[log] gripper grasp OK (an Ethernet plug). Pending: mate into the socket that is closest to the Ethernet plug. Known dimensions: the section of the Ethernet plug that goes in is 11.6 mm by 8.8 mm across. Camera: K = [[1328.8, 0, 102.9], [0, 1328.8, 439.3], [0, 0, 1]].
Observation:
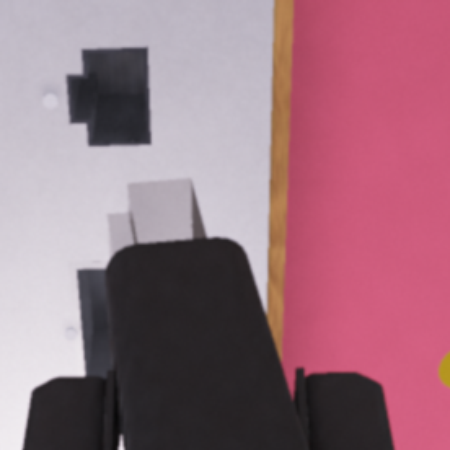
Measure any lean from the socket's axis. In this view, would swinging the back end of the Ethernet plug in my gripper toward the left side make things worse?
No
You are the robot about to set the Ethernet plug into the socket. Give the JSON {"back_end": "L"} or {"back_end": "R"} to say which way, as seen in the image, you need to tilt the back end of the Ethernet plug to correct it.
{"back_end": "L"}
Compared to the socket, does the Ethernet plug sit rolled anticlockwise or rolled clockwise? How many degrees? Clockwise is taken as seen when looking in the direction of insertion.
0°
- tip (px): [160, 229]
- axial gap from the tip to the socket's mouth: 39.3 mm
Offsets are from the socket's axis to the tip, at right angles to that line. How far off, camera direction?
3.7 mm too close to the camera.
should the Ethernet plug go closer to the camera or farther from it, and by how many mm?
farther from the camera, 3.7 mm
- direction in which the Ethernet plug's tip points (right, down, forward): [-0.07, -0.62, 0.78]
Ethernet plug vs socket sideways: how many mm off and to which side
6.1 mm, right
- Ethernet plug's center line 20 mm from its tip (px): [183, 335]
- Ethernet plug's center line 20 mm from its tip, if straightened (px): [156, 337]
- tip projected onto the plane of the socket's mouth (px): [166, 74]
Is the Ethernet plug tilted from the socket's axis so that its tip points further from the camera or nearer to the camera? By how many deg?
1° further
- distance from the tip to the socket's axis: 7.1 mm
